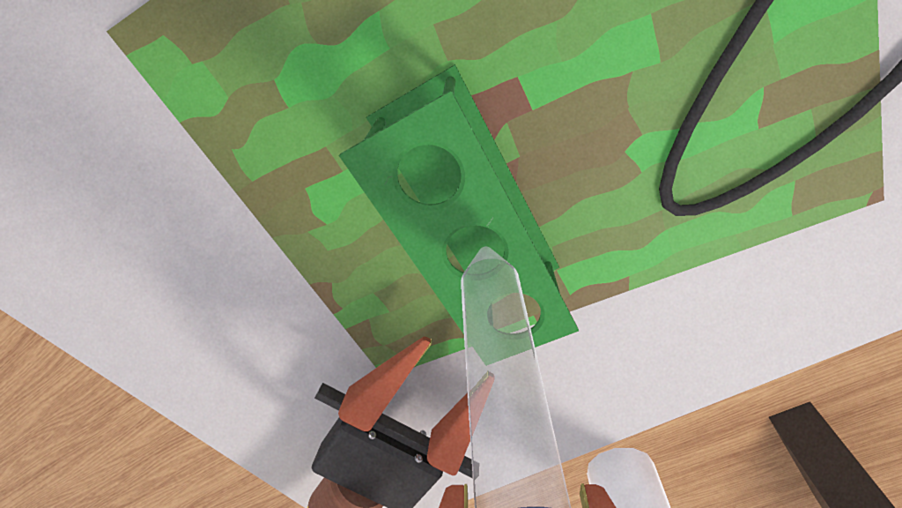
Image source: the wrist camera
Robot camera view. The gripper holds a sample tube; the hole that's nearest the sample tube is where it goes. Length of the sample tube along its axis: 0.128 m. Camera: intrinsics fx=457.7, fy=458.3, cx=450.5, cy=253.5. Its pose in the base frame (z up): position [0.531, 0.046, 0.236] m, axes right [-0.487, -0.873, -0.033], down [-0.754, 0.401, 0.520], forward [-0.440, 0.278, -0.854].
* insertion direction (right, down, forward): [0.03, -0.52, 0.85]
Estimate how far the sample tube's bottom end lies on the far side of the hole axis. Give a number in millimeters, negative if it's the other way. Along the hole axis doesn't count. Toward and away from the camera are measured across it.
-3
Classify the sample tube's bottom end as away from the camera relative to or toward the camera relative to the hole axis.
toward
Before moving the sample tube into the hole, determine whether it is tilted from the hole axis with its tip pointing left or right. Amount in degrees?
3° left
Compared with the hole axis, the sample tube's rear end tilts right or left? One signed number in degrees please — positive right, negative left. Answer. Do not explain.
3
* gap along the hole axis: 5 mm
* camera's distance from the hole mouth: 20.5 cm
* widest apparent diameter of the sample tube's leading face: 13 px
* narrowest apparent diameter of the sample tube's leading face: 11 px
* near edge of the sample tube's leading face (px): (485, 246)
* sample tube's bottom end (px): (485, 252)
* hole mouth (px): (475, 253)
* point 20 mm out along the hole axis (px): (475, 278)
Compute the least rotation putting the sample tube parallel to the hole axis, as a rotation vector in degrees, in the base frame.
[-1, 5, 0]
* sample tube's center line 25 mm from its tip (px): (490, 289)
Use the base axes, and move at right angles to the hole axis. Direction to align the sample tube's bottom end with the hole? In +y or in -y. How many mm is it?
6 mm +y
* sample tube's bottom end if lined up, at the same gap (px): (475, 258)
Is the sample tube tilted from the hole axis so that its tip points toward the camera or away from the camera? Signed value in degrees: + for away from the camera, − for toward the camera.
-4
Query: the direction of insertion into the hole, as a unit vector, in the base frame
[0.00, 0.00, -1.00]
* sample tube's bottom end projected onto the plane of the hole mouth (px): (485, 246)
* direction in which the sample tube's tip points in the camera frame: [-0.02, -0.58, 0.82]
